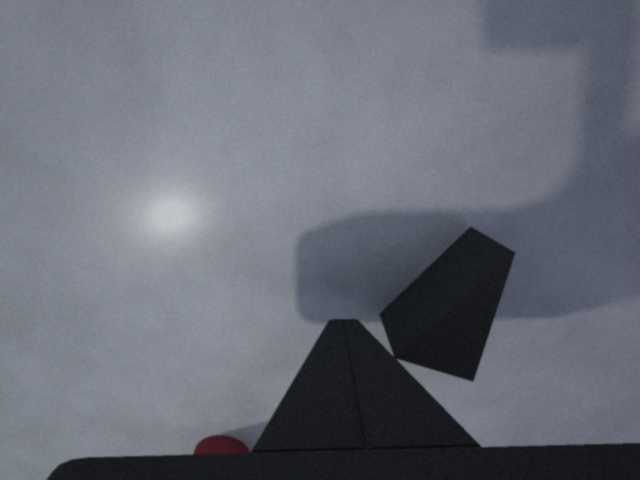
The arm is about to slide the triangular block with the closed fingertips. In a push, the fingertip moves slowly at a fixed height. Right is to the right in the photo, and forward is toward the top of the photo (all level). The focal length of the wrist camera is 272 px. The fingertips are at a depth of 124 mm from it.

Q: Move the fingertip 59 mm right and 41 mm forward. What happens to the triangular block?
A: It slides, and turns clockwise by about 15° (seen from above).

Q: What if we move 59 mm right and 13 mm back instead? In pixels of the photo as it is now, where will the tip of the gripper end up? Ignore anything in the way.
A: [465, 344]

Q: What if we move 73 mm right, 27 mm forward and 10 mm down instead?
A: [503, 257]
